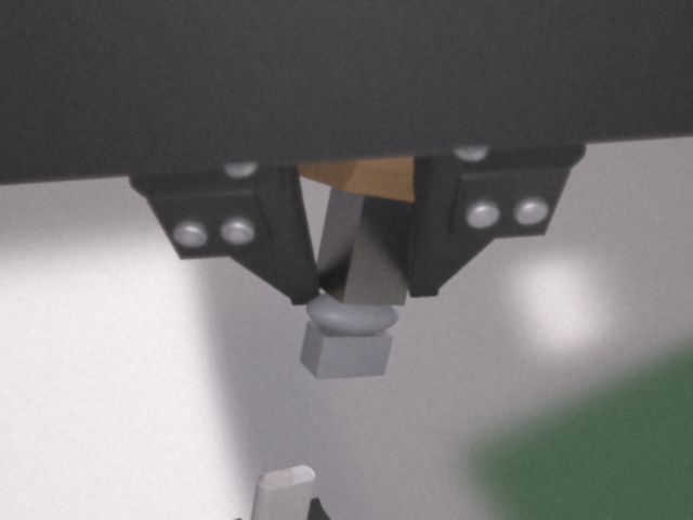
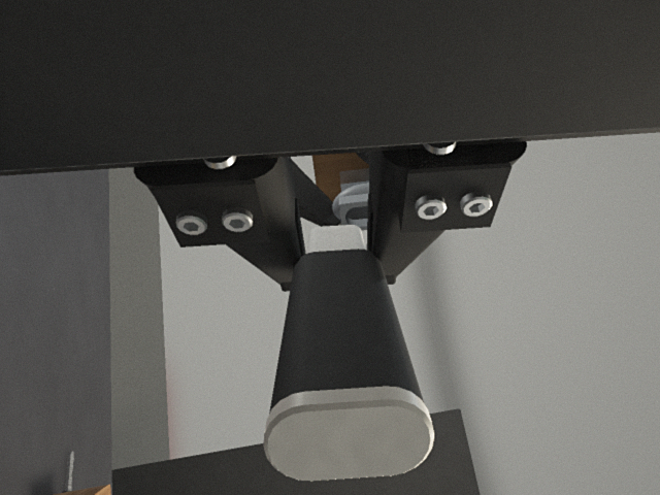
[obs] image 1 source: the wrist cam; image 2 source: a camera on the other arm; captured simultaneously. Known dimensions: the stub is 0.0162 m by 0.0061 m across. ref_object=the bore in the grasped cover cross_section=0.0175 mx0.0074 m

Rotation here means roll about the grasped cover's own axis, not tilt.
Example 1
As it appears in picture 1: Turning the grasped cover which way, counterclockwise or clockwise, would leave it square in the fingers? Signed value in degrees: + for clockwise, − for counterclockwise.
+30
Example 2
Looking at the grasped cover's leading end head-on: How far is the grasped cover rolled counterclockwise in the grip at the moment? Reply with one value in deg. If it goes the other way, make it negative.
-30
